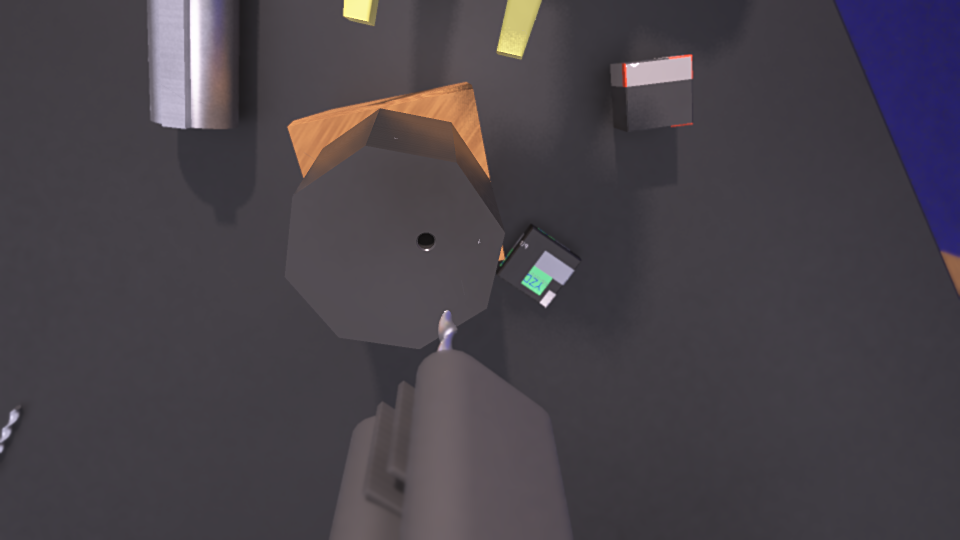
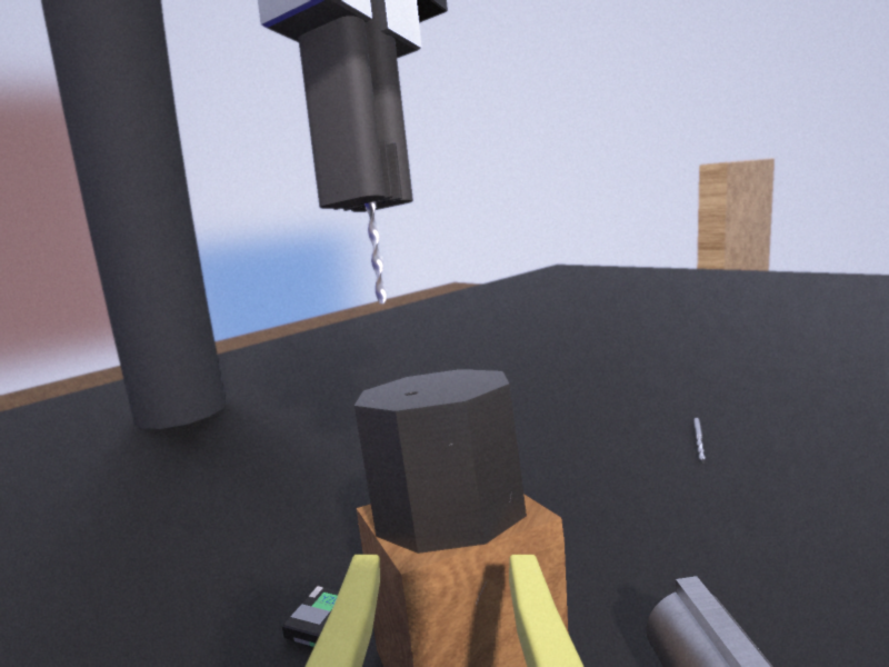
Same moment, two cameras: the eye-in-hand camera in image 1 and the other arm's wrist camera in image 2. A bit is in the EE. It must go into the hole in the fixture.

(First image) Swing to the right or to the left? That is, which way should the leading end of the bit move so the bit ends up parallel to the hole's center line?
Left

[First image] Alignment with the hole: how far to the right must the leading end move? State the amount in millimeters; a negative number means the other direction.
-4

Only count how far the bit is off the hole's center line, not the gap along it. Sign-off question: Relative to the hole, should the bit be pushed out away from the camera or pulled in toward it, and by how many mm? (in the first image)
In toward the camera, 4 mm

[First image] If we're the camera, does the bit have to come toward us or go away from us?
toward us

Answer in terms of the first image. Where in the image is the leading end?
[448, 318]

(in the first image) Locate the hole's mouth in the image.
[426, 241]

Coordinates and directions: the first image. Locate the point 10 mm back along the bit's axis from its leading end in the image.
[447, 346]

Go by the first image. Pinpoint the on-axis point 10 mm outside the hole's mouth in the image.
[425, 258]

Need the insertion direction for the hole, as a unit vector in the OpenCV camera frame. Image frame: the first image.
[-0.06, -0.42, 0.91]

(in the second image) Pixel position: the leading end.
[382, 303]

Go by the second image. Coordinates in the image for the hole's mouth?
[411, 393]

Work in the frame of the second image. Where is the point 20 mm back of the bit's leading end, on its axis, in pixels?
[374, 241]

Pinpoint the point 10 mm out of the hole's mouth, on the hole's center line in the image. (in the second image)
[406, 363]

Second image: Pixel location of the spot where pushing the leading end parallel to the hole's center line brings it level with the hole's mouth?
[396, 393]

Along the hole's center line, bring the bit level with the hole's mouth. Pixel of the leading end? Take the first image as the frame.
[445, 256]

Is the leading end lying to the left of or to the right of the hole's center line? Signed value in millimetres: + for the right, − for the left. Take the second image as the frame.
-5

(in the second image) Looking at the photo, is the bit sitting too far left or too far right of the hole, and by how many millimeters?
Too far left, 5 mm
